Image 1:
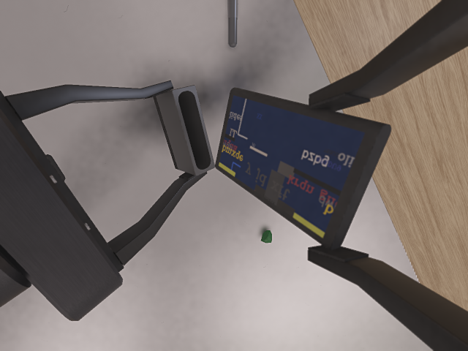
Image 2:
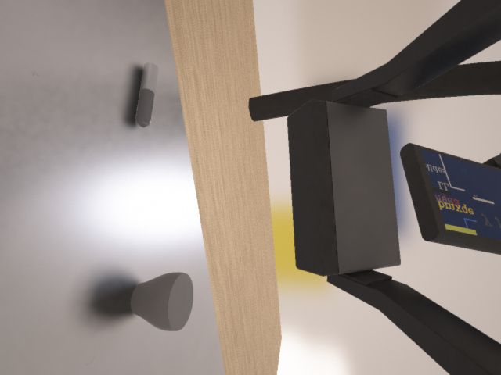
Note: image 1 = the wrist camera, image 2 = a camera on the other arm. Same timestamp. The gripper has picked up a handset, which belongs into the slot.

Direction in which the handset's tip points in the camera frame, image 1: [-0.56, -0.40, 0.73]
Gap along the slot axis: 35.3 mm
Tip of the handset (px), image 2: (416, 188)
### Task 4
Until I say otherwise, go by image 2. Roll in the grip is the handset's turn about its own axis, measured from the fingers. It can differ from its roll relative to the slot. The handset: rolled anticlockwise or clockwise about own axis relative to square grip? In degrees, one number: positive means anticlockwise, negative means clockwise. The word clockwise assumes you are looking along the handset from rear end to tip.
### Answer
2
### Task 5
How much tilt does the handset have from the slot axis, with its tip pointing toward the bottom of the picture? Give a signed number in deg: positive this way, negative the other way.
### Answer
-11
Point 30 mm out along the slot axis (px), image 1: (216, 133)
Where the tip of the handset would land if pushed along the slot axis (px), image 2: (365, 188)
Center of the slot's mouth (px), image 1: (195, 132)
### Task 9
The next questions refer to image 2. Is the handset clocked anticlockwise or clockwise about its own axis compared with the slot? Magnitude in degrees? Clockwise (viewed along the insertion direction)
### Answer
Clockwise, 21 degrees
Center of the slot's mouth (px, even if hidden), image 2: (375, 187)
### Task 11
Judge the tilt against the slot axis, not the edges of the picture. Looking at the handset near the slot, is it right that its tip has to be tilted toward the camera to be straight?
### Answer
Yes
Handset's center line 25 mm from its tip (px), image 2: (452, 196)
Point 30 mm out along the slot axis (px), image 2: (420, 187)
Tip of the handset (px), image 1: (227, 130)
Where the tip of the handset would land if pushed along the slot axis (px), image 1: (201, 129)
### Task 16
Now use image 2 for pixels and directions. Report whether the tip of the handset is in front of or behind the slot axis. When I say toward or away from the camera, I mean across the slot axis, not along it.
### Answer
Behind
